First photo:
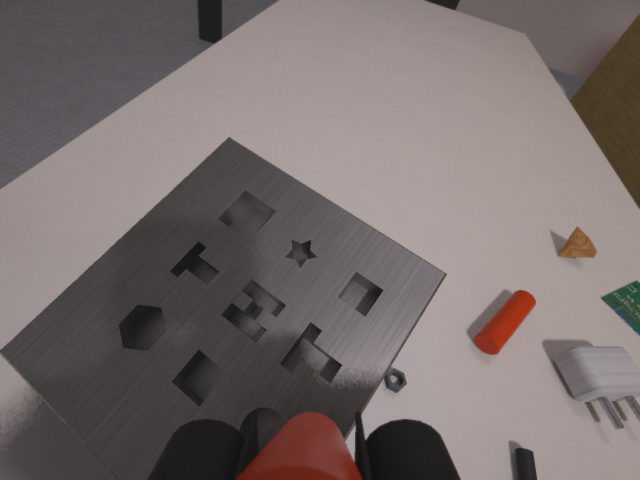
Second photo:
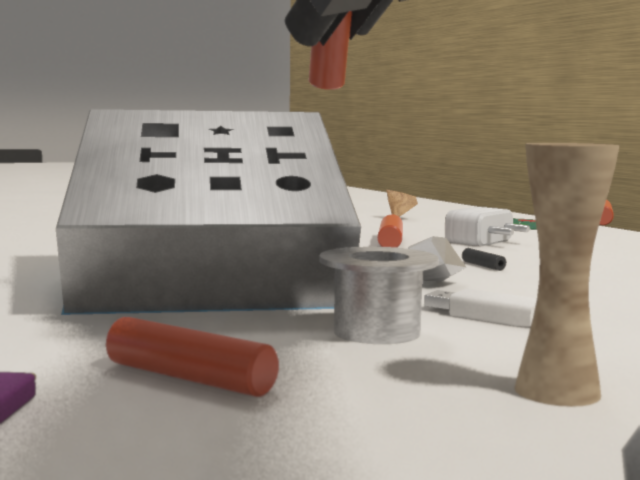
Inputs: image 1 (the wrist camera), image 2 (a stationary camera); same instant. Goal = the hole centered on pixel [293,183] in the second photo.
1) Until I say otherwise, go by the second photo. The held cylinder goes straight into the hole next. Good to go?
No. Shift the held cylinder 10.9 mm left and 11.8 mm towards the camera. Then push it straight in.
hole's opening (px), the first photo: [262, 433]
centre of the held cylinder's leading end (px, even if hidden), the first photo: [310, 450]
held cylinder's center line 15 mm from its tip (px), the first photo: [308, 466]
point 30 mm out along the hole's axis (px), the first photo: [242, 447]
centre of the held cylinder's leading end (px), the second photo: [326, 84]
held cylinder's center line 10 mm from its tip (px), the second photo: [328, 59]
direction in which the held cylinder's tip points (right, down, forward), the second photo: [-0.08, 0.86, 0.50]
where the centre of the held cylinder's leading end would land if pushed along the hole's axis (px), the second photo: [320, 173]
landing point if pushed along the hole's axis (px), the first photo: [313, 430]

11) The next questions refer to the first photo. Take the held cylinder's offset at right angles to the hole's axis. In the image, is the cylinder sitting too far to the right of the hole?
Yes
